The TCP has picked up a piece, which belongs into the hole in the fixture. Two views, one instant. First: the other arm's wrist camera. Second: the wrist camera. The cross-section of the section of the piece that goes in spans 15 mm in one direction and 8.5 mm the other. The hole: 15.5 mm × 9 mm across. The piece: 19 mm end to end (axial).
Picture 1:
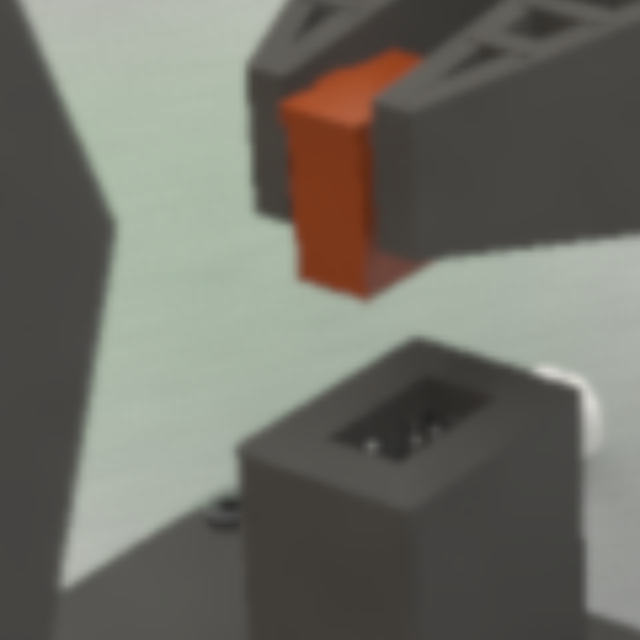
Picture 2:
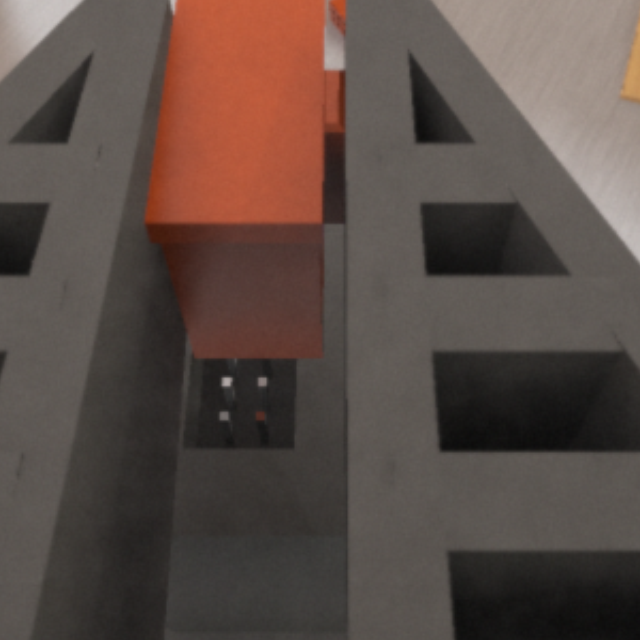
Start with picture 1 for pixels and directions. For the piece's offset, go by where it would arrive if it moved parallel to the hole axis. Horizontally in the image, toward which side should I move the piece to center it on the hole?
The right.
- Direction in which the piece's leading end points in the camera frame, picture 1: [-0.05, 0.91, 0.40]
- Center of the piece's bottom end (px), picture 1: (382, 265)
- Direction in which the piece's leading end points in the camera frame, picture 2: [0.00, 0.60, 0.80]
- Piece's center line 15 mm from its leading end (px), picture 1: (376, 123)
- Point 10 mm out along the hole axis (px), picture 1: (409, 328)
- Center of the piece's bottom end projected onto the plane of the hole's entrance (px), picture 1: (389, 411)
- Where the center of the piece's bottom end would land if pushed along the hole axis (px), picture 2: (276, 355)
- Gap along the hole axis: 16.3 mm
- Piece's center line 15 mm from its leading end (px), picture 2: (248, 136)
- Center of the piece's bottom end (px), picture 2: (264, 260)
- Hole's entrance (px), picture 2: (244, 357)

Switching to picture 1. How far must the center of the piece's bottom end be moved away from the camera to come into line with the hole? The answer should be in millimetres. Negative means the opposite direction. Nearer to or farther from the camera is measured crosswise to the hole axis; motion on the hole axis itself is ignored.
-1.6
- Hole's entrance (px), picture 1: (413, 418)
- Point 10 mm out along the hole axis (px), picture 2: (233, 303)
